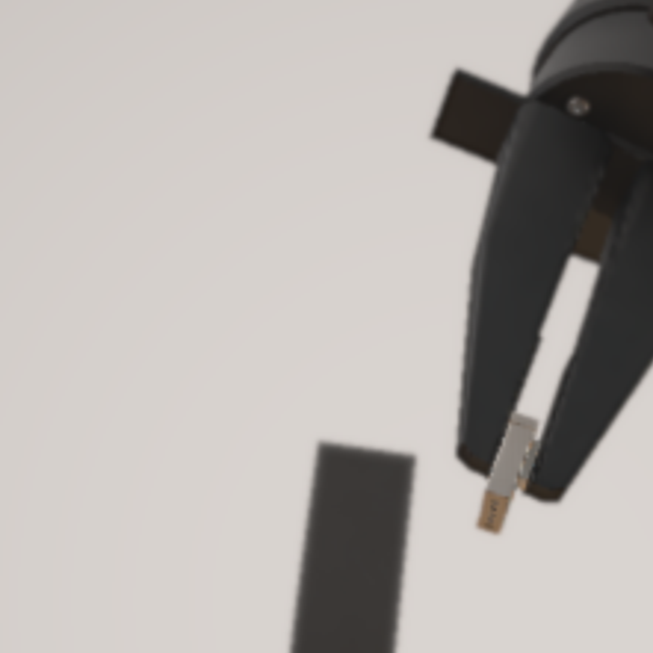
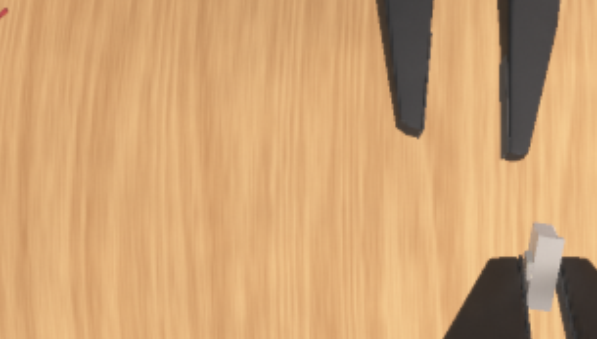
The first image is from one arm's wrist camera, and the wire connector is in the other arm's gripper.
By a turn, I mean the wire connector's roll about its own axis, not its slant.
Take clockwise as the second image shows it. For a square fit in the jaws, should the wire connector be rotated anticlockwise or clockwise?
Anticlockwise

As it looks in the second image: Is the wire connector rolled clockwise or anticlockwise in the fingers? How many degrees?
Clockwise, 9°

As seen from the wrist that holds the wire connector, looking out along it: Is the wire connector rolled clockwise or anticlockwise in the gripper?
Clockwise

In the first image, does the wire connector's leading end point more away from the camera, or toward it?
Toward
